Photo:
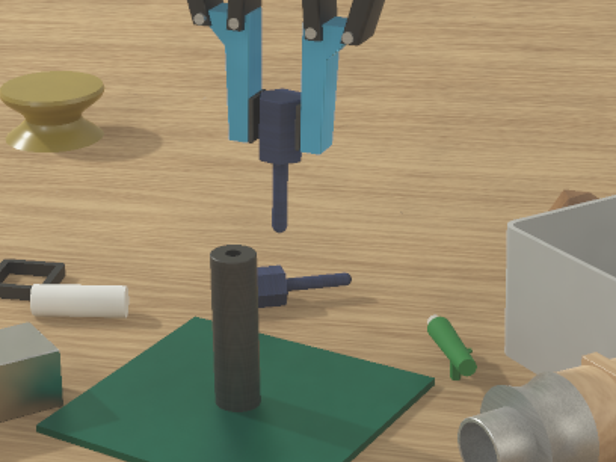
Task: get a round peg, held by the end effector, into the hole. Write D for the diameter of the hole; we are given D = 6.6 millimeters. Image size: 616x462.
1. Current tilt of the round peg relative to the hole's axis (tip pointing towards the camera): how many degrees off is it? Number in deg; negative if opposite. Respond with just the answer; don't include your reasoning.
-1

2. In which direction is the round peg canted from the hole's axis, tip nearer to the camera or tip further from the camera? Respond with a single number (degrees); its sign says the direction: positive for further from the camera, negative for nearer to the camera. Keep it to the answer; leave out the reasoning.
+1

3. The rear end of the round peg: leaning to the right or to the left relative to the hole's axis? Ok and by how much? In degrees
Right, 2°

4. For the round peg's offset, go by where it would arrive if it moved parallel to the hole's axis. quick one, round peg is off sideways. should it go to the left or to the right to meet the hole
to the left

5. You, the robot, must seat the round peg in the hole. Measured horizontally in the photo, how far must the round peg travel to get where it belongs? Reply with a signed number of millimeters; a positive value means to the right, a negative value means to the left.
-19.0 mm

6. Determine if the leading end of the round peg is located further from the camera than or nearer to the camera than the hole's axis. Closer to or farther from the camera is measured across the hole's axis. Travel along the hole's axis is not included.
Further

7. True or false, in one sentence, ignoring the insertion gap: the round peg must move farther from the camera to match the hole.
False, it must not move farther from the camera.

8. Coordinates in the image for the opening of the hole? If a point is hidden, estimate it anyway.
(233, 253)

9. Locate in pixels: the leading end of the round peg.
(279, 232)

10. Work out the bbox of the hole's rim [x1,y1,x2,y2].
[225, 250, 241, 256]

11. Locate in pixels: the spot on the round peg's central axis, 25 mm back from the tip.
(280, 175)

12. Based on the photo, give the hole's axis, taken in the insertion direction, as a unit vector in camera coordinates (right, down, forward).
[0.06, 0.95, 0.30]

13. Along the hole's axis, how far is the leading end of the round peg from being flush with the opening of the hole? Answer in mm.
4.3 mm

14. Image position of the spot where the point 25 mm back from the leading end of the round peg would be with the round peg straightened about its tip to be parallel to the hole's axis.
(278, 175)

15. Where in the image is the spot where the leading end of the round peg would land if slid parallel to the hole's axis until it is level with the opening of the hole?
(279, 242)

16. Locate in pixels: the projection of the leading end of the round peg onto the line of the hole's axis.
(232, 243)
